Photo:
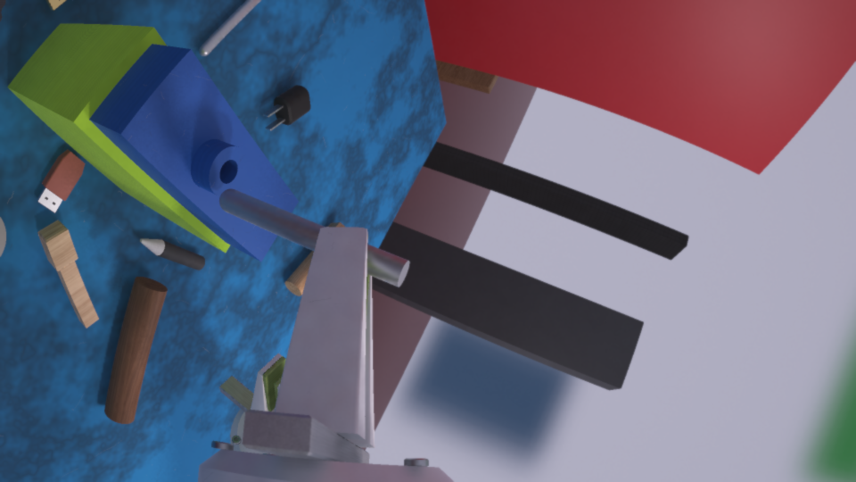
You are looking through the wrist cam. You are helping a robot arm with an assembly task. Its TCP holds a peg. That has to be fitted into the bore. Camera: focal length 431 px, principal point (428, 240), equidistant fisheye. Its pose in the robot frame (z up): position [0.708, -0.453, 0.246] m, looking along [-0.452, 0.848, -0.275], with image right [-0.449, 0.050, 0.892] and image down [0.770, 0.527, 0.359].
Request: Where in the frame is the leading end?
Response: (222, 197)

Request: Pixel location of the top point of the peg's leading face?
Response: (224, 192)

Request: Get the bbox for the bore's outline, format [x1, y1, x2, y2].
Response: [219, 159, 237, 183]

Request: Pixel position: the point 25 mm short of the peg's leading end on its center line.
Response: (280, 222)

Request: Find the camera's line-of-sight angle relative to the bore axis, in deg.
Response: 46 degrees

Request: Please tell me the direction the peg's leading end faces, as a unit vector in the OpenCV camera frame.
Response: [-0.92, -0.35, 0.18]

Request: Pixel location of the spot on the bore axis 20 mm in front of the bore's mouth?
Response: (270, 189)

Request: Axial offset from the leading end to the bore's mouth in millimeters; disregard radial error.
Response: 3 mm

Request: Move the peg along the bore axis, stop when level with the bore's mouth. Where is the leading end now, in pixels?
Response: (216, 194)

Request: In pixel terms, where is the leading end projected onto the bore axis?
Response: (235, 174)

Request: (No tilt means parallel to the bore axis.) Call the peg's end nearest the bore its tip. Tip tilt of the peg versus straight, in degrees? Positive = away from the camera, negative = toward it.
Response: -5°

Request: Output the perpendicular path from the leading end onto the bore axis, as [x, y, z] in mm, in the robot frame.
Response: [-8.4, -2.2, 0.0]

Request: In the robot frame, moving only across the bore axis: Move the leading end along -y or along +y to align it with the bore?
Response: -y

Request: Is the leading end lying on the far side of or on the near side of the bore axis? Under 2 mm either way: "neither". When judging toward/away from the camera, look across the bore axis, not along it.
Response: neither

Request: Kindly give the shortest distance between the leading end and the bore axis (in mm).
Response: 9 mm
